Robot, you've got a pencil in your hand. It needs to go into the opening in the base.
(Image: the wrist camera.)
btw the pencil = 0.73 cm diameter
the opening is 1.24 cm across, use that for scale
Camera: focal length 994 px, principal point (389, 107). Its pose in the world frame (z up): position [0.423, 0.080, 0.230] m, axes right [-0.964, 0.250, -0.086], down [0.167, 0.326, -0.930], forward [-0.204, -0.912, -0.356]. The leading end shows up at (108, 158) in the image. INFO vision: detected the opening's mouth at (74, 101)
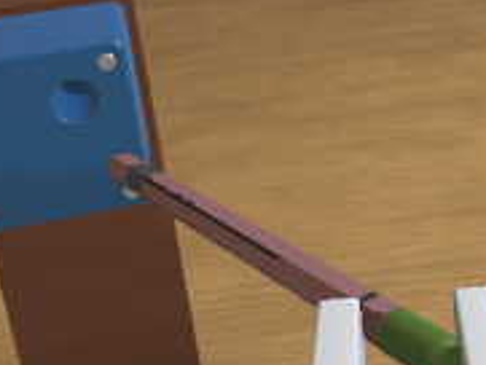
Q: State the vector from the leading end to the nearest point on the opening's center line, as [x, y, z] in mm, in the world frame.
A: [8.8, 0.0, 3.5]
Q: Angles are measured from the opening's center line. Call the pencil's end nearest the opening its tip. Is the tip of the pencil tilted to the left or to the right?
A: The tip is tilted to the left.
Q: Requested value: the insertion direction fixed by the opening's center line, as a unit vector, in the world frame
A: [0.00, -1.00, 0.00]
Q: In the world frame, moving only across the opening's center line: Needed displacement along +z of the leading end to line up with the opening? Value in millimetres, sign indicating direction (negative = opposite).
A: 3.5
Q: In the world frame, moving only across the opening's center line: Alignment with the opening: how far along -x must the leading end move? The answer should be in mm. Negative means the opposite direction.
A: -8.8
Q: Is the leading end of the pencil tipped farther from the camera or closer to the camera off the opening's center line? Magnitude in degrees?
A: farther, 10°
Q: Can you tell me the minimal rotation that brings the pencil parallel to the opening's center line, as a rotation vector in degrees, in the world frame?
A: [-5, 0, -21]
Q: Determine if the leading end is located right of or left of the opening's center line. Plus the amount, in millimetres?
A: right, 9.4 mm
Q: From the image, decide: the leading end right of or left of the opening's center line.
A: right
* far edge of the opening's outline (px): (73, 122)
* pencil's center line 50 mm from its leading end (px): (192, 208)
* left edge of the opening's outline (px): (51, 99)
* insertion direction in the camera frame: [-0.25, -0.33, 0.91]
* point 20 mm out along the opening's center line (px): (71, 126)
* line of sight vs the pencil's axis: 23°
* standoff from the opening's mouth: 38.3 mm
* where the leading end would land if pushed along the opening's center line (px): (109, 107)
